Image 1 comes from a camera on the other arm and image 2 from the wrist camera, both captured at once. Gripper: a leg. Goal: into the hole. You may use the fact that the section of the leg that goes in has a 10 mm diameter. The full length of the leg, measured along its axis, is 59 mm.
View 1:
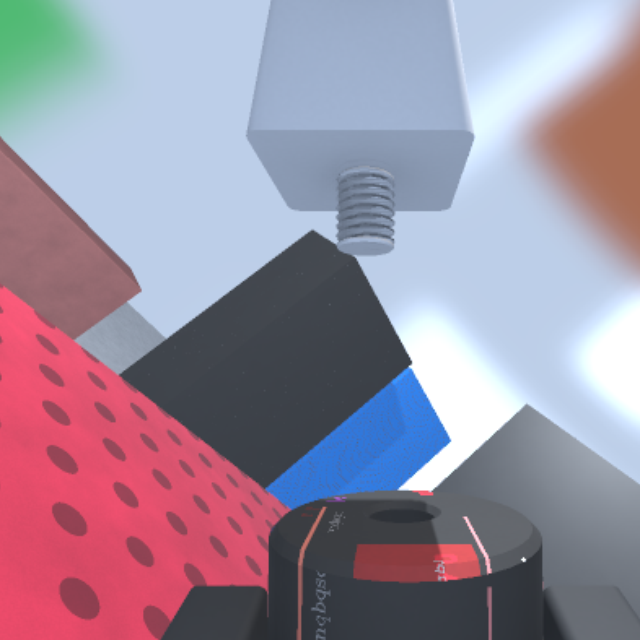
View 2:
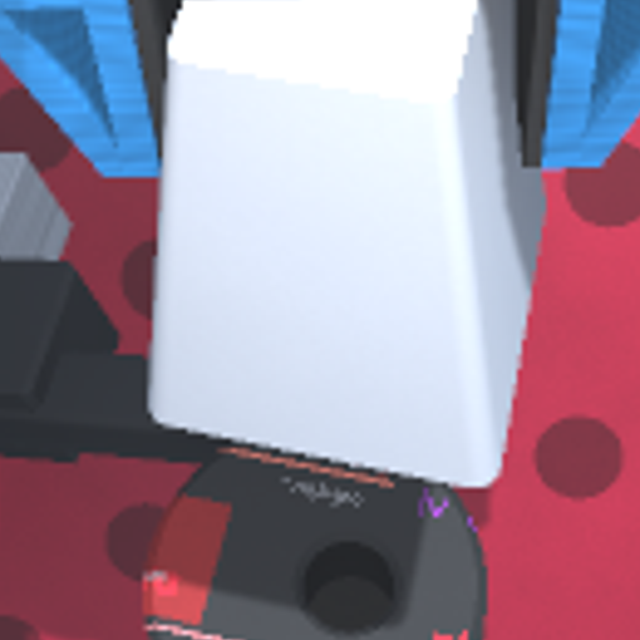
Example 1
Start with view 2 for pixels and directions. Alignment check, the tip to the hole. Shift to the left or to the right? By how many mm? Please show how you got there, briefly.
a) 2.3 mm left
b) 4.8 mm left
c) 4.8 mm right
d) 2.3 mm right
Tip at [357, 360], hole at [348, 582]
Gap along the axis ≈ 43.2 mm
Pushed straight in, it lands at [365, 534]
Its miss has a component of 19.8 px to the right
Scale that way ≈ 8.53 px/mm
Offset = 19.8 / 8.53 = 2.3 mm
Answer: a

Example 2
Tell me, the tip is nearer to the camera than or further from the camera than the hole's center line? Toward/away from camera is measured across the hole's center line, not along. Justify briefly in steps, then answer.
View 2: tip at [357, 360], hole at [348, 582]
View 1: tip at [365, 249], hole at [401, 511]
Let g be the gap along the axis, d the offset away from view 2's camera, and s the offset to the right in view 2
s ≈ 2.3 mm
In view 2 it looks 20.6 mm out along the axis: 0.36 g + 0.93 d - 0.01 s = 20.6
In view 1 it looks 41.8 mm out along the axis: 0.97 g - 0.08 d + 0.25 s = 41.8
Solving: g = 43.0 mm, d = 5.5 mm
Answer: Further
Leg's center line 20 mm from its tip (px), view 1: [365, 132]
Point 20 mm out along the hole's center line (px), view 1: [401, 387]
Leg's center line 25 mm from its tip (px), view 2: [350, 224]
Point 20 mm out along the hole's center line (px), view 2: [343, 512]
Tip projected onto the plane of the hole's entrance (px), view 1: [364, 510]

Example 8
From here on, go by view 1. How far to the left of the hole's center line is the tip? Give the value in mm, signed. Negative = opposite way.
6.0

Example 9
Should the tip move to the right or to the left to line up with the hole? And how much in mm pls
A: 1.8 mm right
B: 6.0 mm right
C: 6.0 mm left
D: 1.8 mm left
B
